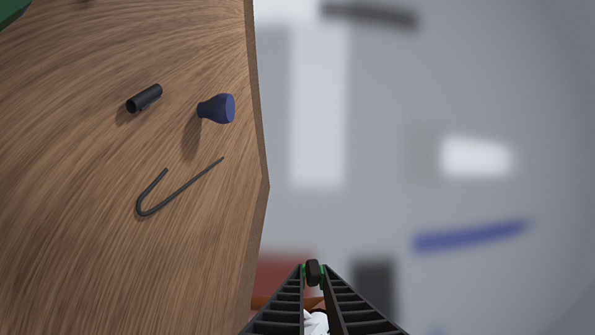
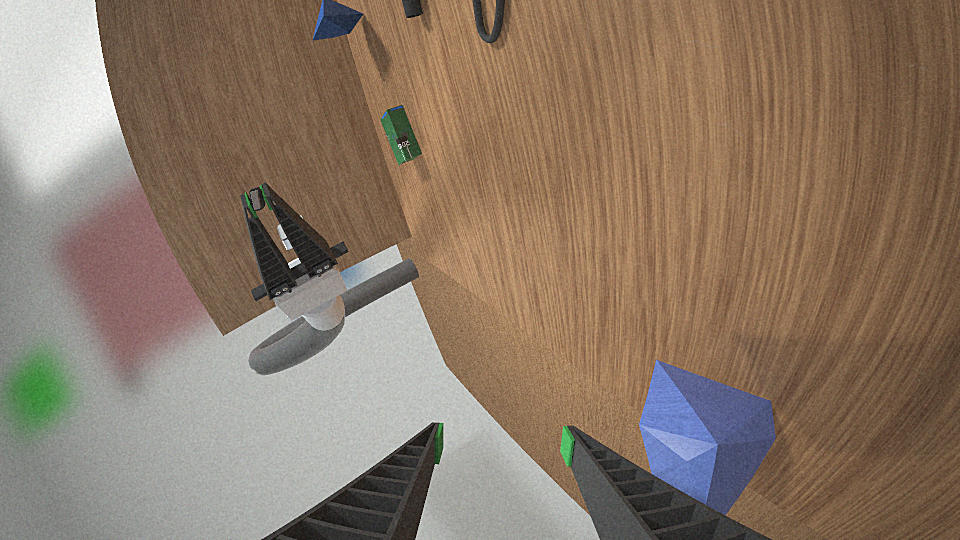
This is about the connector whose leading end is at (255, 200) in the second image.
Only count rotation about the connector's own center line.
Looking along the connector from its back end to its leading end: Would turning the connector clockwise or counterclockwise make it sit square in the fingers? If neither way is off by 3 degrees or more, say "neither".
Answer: clockwise
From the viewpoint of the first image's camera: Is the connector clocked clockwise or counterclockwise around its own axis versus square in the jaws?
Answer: counterclockwise
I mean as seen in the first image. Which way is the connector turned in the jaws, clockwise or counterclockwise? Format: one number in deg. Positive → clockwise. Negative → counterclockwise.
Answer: -10
